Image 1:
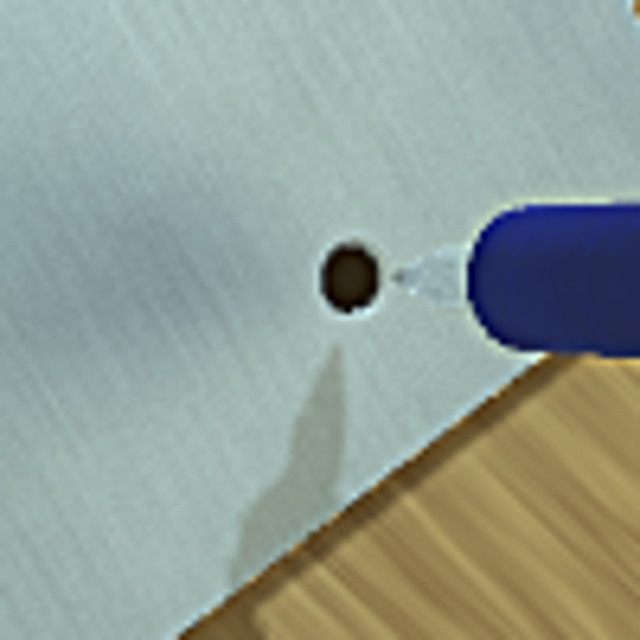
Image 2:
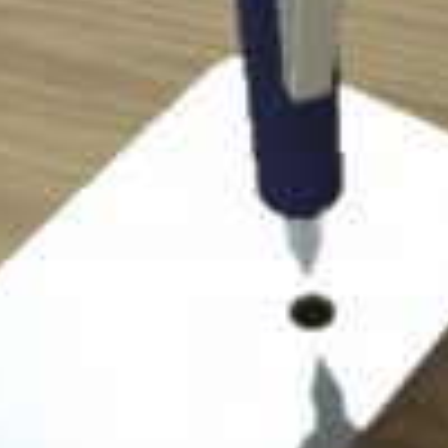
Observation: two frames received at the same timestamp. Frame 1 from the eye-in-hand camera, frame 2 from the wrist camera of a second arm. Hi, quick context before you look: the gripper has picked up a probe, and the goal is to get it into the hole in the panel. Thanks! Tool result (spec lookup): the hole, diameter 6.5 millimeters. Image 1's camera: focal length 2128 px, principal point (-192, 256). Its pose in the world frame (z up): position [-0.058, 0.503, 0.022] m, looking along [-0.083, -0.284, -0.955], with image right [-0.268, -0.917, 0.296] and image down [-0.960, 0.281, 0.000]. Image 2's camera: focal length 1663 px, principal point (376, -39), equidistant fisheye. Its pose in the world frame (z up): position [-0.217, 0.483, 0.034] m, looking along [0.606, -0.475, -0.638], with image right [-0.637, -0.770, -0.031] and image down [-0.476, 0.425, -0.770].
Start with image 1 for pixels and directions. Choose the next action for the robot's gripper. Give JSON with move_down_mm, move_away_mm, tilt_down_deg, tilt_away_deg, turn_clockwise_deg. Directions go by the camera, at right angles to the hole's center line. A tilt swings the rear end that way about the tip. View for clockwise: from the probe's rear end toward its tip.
{"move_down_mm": 0.3, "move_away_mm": 0.2, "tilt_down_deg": 0, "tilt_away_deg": -1, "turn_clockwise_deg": 0}
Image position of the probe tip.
(396, 277)
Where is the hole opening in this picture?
(355, 279)
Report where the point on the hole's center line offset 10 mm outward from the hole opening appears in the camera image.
(415, 280)
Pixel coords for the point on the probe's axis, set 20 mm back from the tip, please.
(532, 279)
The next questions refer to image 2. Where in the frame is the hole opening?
(312, 311)
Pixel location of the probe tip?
(307, 279)
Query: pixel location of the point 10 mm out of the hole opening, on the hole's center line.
(308, 267)
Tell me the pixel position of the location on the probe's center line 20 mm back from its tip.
(300, 183)
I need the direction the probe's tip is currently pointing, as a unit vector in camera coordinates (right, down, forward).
[0.02, 0.77, 0.63]
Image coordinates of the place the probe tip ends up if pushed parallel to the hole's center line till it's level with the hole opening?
(310, 310)
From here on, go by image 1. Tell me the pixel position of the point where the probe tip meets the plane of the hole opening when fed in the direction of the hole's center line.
(354, 276)
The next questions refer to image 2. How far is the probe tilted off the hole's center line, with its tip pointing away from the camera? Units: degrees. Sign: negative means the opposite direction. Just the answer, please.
0
